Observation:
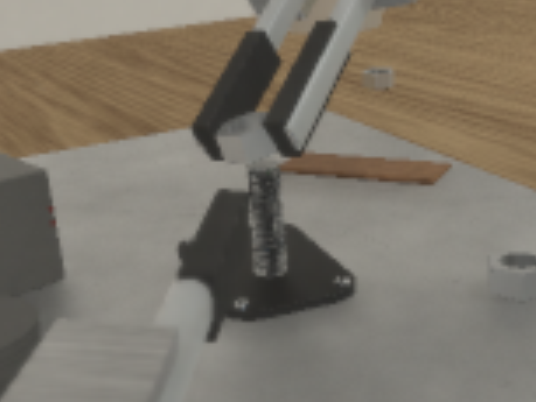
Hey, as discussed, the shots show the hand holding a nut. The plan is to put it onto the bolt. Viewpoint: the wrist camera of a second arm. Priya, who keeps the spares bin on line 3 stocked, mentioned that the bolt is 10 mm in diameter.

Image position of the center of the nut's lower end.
(255, 151)
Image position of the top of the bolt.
(262, 163)
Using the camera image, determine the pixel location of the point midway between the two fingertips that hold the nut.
(244, 142)
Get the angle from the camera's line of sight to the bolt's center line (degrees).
74 degrees
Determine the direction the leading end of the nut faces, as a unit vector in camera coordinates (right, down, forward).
[0.26, 0.86, 0.44]
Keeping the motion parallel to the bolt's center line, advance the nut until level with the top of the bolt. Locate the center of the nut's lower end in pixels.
(256, 165)
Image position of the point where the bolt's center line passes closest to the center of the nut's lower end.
(261, 149)
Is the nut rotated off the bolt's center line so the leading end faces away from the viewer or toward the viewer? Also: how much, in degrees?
away, 4 degrees
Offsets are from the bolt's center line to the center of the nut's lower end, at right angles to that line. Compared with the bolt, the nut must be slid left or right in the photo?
Right
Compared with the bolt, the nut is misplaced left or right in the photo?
Left
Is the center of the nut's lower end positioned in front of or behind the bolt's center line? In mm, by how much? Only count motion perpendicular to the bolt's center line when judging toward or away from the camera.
Hard to tell from this view: somewhere between 13 mm in front and 2 mm behind. I'd look again from closer, or from another side.
